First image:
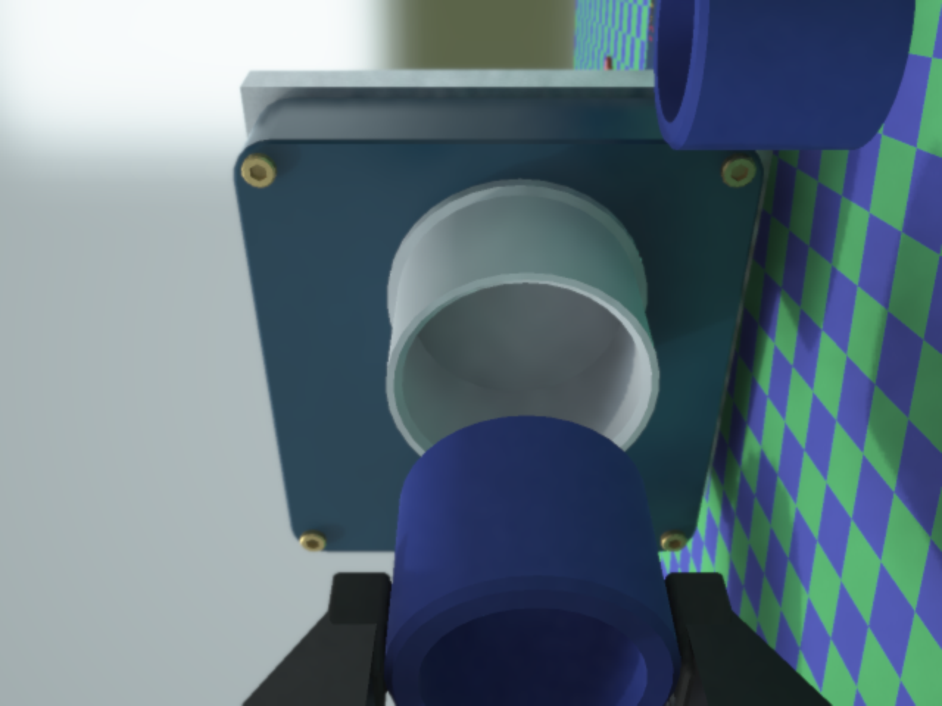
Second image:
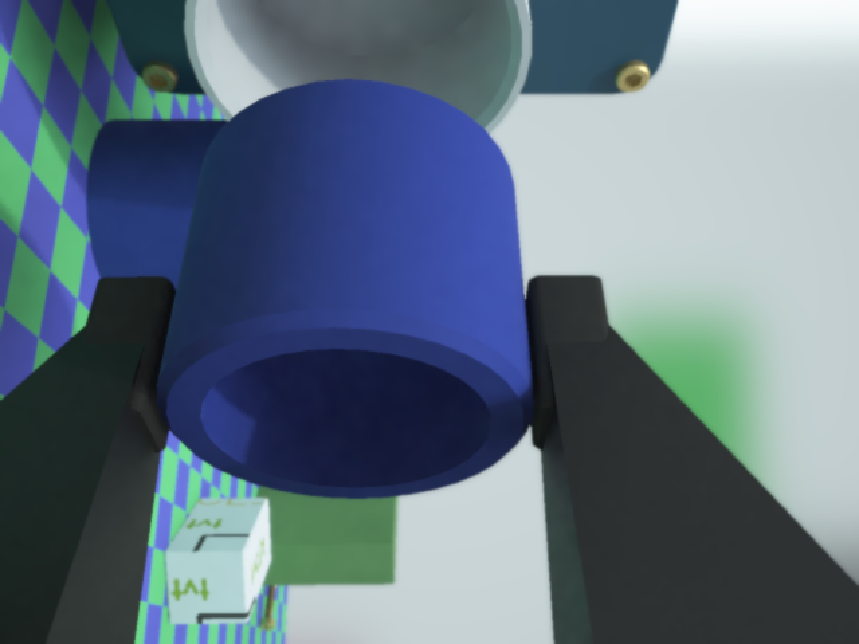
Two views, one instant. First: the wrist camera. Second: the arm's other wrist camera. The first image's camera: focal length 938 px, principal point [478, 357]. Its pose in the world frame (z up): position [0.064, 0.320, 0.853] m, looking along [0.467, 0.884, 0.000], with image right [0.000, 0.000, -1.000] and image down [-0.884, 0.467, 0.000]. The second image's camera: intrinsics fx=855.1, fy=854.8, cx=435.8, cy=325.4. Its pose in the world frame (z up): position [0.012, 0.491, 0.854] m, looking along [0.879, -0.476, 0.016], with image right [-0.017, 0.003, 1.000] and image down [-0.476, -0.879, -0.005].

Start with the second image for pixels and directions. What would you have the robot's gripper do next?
It's lined up and straight, so guide it straight in.
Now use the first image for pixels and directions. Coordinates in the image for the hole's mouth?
[522, 390]
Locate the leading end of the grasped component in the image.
[522, 511]
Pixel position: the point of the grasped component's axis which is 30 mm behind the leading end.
[532, 683]
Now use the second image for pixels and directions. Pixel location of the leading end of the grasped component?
[359, 204]
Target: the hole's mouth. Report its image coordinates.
[360, 55]
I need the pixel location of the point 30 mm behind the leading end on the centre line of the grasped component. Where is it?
[347, 427]
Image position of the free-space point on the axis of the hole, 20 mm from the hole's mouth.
[354, 156]
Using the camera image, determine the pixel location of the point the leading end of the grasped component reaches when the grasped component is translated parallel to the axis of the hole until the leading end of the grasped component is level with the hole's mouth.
[367, 51]
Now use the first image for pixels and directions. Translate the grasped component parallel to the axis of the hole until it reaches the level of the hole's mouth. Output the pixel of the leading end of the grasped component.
[516, 393]
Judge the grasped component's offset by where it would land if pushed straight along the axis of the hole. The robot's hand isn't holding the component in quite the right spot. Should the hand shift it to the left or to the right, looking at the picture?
It should shift it to the right.
